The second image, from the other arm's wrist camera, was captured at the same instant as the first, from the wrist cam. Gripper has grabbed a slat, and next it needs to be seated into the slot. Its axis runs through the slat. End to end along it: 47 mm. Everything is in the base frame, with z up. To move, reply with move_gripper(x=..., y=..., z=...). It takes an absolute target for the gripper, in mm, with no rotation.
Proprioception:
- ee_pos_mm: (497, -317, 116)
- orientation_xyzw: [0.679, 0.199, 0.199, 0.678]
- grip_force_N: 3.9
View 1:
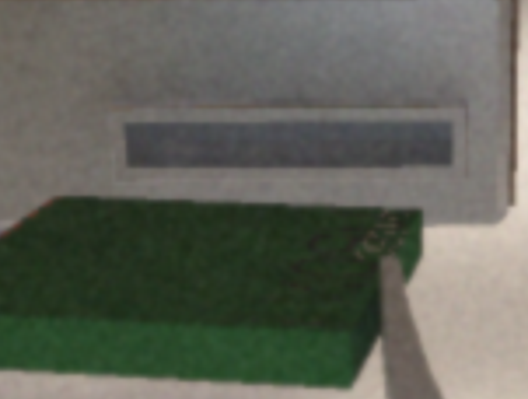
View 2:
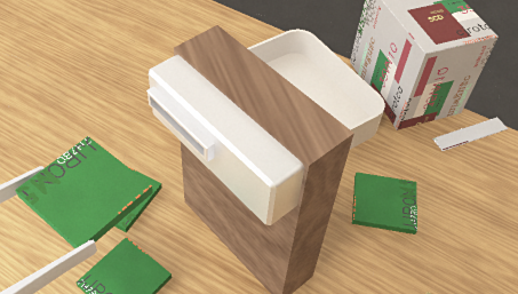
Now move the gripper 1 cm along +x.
move_gripper(x=507, y=-317, z=116)
